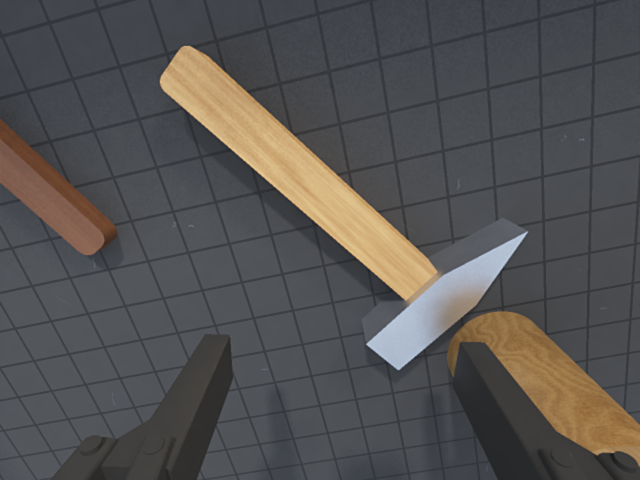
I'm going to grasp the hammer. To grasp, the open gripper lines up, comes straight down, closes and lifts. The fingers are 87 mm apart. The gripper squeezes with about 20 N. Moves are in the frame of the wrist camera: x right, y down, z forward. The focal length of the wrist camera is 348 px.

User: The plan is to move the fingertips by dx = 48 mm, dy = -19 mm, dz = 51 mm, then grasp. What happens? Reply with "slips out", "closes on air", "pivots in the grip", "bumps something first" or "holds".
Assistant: holds
